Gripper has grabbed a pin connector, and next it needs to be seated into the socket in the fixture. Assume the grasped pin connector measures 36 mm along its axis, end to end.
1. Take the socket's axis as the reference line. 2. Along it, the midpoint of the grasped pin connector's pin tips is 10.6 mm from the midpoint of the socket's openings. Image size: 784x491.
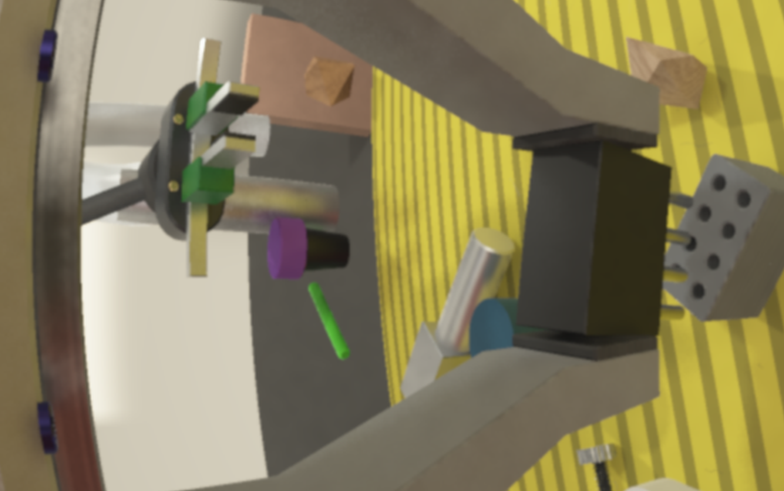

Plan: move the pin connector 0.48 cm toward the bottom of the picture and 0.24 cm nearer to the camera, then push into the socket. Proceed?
Not yet. That move goes the wrong way. Tilt the pin connector's back end 5° toward the bottom of the picture and 8° further from the camera, pivoting on its leading end. Roll it 30° clockwise, as seen from its back end. Move the pin connector 0.48 cm toward the top of the picture and 0.24 cm nearer to the camera. Then slide it straight in.

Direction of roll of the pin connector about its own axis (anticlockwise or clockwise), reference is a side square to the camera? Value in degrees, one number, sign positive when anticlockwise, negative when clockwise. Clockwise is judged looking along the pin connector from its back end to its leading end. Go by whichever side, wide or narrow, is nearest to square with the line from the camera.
8

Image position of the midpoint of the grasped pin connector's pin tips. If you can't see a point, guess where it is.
[667, 256]

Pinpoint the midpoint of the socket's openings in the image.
[707, 237]

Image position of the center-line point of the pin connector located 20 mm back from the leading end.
[610, 245]

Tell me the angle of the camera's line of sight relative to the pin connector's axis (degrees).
34

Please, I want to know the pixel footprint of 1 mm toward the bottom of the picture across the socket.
4.4

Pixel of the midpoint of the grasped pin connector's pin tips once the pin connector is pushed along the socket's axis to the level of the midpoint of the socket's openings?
[698, 258]
